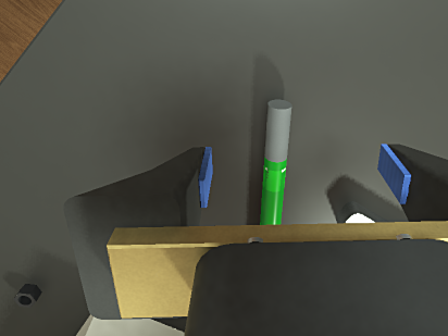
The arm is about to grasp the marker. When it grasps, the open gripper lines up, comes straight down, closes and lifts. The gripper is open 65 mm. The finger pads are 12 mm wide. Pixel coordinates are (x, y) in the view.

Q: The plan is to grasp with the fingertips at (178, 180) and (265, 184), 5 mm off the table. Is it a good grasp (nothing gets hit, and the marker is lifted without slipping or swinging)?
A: No.
